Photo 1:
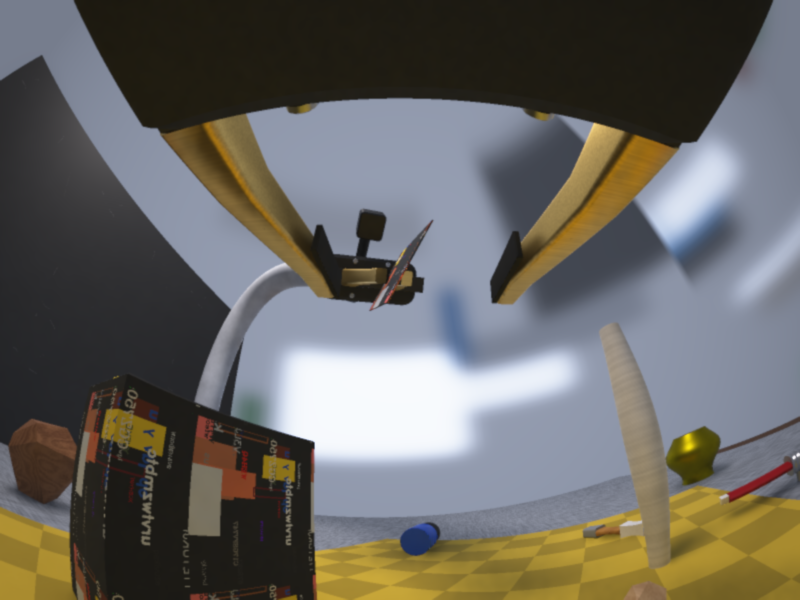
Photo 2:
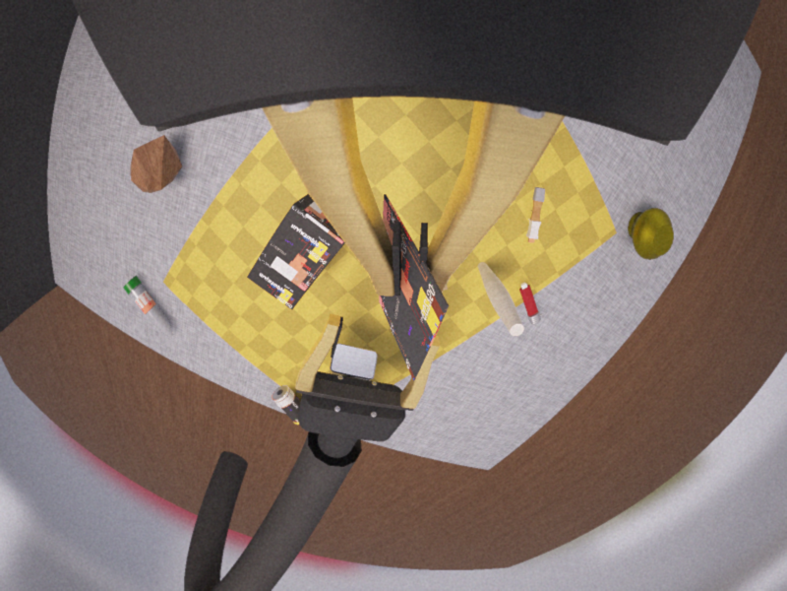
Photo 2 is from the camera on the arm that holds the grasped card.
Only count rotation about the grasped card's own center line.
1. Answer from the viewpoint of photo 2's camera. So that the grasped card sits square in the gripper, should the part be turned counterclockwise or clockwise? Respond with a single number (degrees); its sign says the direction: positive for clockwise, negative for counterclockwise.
+25

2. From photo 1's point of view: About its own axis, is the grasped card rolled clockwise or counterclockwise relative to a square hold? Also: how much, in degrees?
clockwise, 25 degrees

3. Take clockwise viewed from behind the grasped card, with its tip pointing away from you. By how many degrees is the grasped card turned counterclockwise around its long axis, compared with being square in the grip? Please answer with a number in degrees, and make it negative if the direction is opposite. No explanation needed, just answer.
+25
